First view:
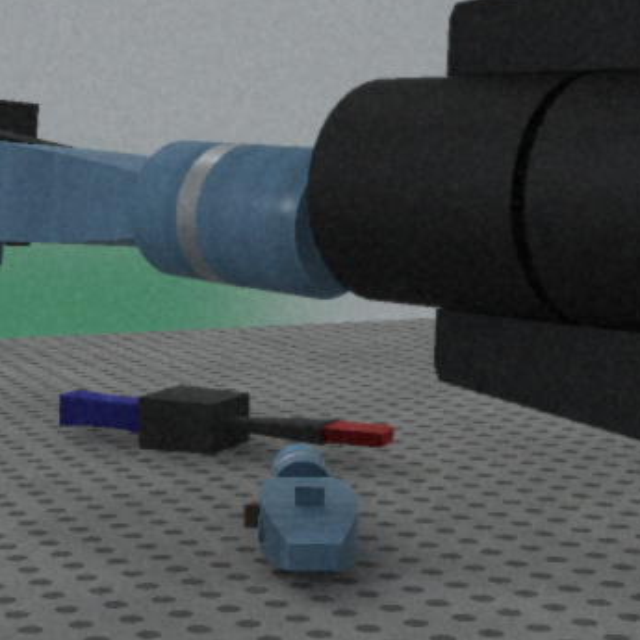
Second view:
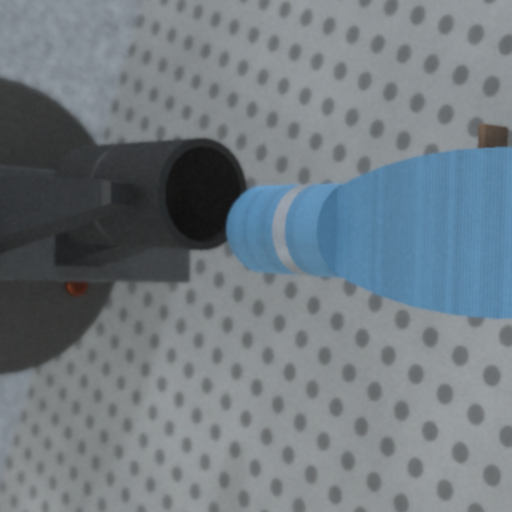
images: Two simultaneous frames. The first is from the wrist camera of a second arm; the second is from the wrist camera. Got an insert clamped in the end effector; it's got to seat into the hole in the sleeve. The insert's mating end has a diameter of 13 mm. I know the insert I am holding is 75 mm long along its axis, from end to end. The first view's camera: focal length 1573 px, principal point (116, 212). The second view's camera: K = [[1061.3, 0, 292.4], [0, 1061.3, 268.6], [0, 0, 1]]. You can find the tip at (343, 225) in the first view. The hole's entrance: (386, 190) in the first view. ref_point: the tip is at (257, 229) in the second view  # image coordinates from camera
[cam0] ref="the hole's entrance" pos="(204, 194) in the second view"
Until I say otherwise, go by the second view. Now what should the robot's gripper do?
Shift the insert 5.1 mm up in the image and 2.9 mm toward the camera. Then slide it straight in.
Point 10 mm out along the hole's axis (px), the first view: (296, 186)
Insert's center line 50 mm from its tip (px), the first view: (8, 189)
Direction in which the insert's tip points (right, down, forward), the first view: [0.62, 0.07, -0.78]
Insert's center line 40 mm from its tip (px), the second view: (462, 232)
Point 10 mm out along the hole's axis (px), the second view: (245, 194)
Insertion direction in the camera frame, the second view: [-0.67, -0.05, 0.74]
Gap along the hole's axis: 9.3 mm
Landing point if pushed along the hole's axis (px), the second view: (218, 227)
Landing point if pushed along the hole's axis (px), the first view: (427, 231)

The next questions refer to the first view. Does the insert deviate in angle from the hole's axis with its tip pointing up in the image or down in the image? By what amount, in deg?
Down, 1.8°

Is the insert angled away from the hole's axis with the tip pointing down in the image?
Yes

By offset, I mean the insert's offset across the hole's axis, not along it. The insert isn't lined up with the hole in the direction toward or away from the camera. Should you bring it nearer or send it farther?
Nearer

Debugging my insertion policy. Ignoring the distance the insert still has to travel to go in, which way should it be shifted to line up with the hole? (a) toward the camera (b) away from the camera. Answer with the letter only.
a
